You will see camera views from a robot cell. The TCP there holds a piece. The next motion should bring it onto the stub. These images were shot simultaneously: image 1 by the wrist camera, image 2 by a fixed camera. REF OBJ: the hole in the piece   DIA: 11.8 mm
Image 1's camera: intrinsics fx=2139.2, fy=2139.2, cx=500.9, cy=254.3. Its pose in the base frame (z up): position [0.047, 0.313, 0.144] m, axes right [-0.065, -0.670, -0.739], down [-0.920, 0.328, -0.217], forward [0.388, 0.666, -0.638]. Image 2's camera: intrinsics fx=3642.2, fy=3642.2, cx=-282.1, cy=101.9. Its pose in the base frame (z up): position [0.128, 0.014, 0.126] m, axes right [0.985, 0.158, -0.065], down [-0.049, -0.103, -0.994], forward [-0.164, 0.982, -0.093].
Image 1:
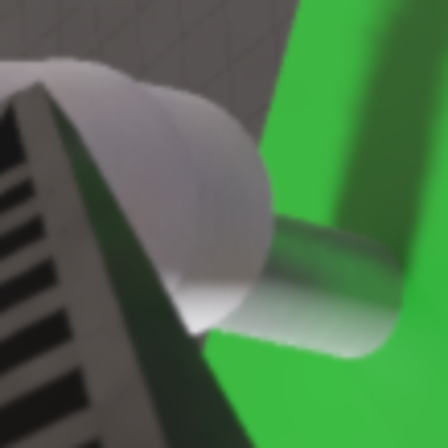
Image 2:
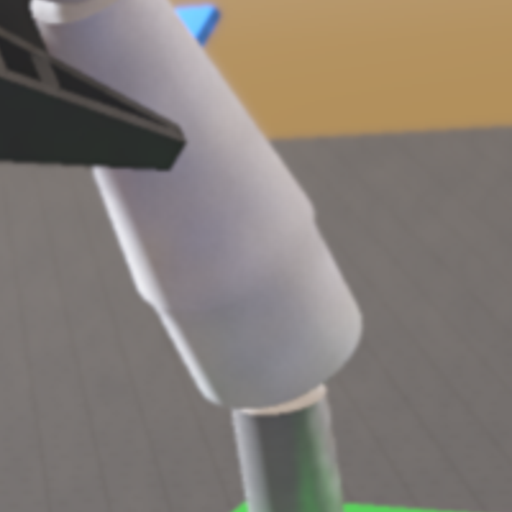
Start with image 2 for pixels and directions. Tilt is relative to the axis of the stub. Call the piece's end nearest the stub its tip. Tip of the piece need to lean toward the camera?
Yes
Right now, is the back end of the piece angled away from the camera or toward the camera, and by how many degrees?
Toward the camera, 18 degrees
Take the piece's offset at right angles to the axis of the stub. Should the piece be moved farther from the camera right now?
Yes
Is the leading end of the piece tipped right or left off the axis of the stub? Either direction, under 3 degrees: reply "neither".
right
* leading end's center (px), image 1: [159, 214]
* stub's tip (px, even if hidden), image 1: [191, 255]
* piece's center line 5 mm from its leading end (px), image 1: [133, 212]
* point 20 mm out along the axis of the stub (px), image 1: [13, 209]
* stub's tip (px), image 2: [278, 396]
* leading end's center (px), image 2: [280, 350]
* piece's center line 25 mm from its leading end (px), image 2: [197, 195]
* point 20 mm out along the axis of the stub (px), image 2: [254, 241]
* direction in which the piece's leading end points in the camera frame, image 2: [0.46, 0.75, 0.47]
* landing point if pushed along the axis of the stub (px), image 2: [288, 404]
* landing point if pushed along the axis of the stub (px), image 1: [218, 230]
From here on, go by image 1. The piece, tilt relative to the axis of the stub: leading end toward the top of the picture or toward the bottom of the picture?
up
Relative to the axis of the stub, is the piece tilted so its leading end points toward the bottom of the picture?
no
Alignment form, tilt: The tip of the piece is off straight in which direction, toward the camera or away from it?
The tip is off straight by 23° away from the camera.
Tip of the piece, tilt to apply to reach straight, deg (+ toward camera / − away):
23°
